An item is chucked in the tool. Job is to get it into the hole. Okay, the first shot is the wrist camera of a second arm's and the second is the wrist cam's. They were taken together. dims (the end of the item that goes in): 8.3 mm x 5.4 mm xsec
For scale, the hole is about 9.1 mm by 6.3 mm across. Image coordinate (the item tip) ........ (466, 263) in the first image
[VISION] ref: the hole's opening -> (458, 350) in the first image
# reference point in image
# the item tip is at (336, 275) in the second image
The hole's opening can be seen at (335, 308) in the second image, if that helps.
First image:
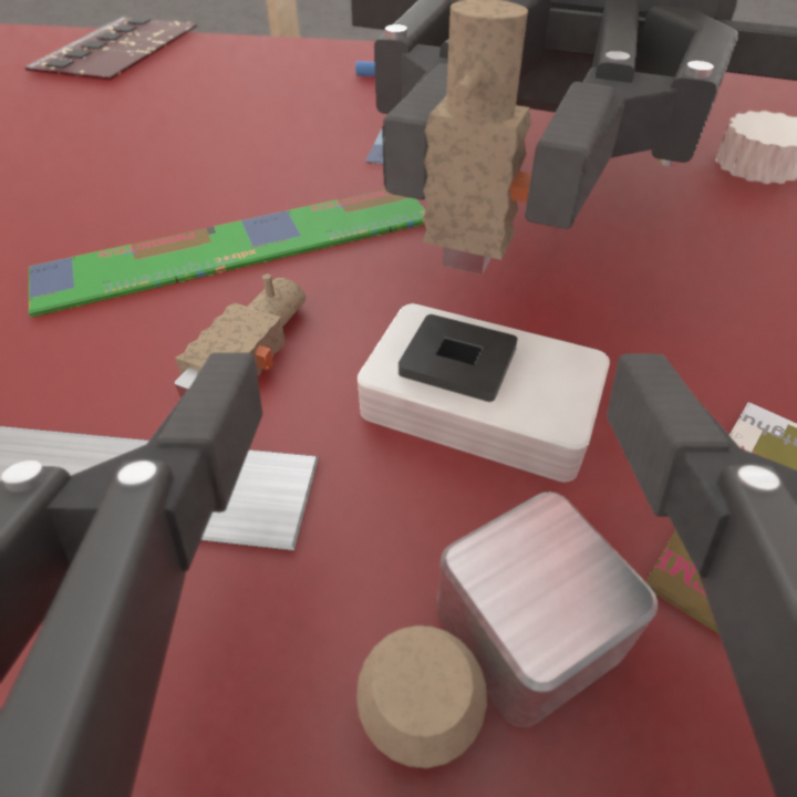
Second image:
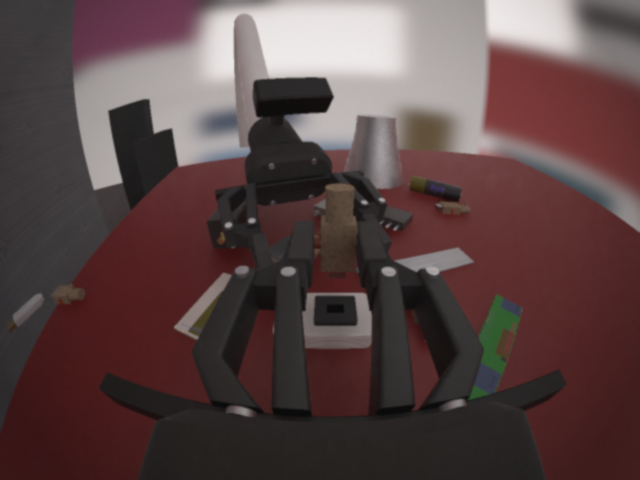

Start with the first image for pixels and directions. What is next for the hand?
It's lined up and straight, so guide it straight in.
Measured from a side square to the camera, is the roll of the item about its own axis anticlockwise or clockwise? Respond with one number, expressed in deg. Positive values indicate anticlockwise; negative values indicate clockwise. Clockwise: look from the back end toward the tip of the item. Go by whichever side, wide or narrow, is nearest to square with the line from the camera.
-15
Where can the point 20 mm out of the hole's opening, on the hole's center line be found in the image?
(465, 279)
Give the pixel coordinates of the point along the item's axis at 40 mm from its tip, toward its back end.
(485, 41)
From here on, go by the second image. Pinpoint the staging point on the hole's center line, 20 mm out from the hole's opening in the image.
(336, 280)
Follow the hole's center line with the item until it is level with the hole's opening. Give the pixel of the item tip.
(335, 308)
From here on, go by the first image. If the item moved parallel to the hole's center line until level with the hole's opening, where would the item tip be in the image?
(458, 350)
